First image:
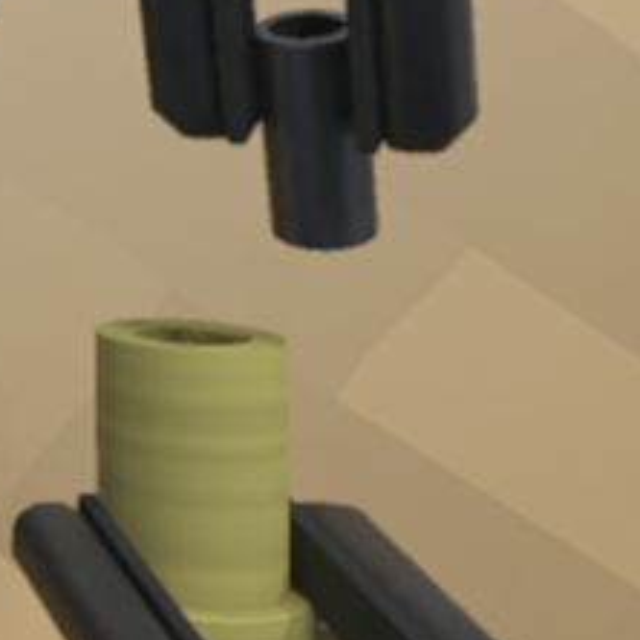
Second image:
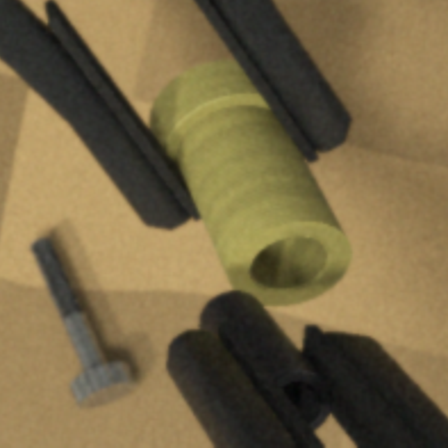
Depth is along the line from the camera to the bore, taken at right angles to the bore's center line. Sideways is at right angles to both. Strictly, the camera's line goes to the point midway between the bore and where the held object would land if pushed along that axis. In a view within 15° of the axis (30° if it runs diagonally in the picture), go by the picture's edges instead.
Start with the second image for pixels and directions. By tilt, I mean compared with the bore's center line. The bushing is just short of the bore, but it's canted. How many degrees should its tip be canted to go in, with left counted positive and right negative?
-9°

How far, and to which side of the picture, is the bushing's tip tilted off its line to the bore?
9° to the left

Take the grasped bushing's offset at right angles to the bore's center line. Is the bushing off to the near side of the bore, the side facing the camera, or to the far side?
near

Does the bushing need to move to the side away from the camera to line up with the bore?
Yes

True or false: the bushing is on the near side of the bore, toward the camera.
True

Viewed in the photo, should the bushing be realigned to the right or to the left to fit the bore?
Right

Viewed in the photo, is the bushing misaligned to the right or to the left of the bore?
Left

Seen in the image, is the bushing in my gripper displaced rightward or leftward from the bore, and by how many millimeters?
Leftward, 7.5 mm

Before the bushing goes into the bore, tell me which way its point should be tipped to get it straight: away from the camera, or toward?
Toward

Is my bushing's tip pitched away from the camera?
Yes.

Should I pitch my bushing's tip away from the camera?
No.
